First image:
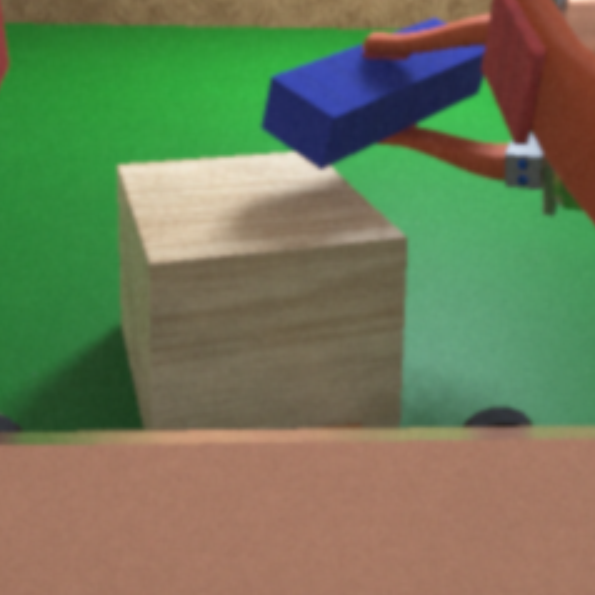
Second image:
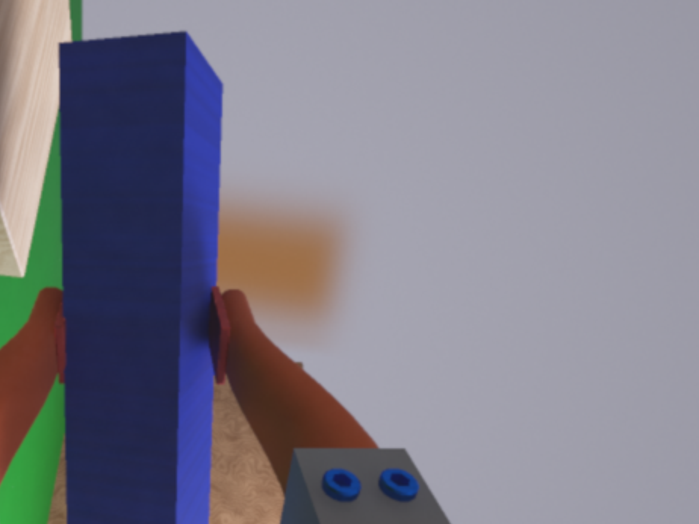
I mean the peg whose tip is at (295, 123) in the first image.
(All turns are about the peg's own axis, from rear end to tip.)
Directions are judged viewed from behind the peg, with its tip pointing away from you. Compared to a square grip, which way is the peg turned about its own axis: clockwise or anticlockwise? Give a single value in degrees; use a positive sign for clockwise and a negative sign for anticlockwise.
-19
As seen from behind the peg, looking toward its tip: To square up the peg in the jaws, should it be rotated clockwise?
Yes
